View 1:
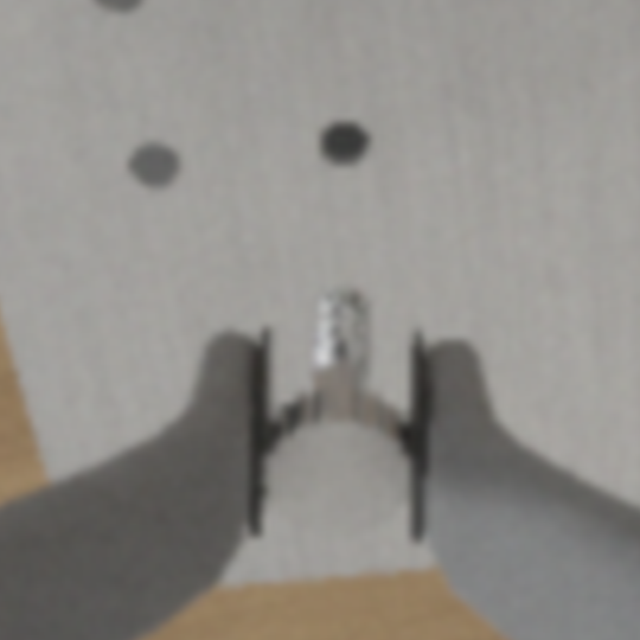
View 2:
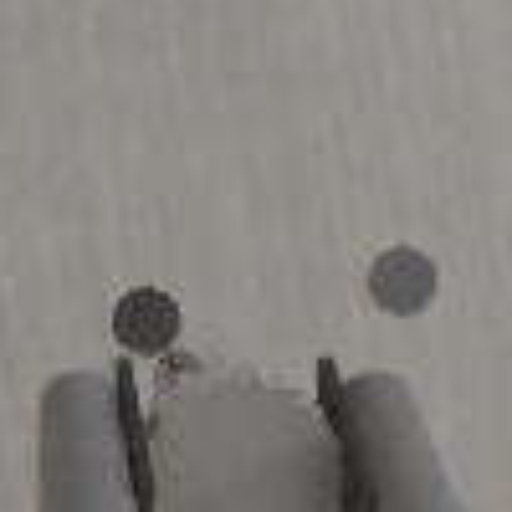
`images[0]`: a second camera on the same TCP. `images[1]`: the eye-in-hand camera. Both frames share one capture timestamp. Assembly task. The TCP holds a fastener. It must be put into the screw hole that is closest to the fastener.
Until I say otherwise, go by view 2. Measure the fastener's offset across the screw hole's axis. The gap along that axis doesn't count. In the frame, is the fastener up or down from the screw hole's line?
It's up from the line in the frame.
